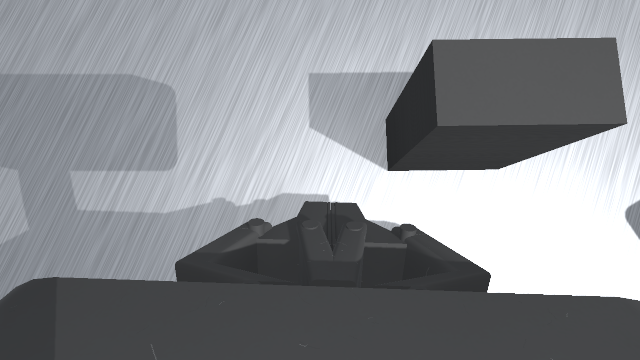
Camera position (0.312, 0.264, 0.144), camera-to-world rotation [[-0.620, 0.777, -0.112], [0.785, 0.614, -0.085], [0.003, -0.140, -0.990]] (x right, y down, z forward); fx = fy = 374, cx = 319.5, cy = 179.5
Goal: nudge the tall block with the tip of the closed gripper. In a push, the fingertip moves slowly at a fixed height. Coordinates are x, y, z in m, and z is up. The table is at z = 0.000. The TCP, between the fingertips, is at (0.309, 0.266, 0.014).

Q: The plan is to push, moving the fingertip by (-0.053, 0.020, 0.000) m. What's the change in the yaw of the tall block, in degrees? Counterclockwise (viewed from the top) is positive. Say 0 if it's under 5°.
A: 0

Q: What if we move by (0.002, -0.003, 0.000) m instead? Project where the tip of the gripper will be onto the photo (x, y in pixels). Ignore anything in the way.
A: (319, 228)

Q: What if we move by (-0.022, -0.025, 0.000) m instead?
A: (312, 137)

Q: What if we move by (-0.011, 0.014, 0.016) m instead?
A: (391, 229)

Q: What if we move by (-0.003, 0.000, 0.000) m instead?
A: (334, 222)

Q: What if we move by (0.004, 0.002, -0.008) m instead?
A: (326, 243)
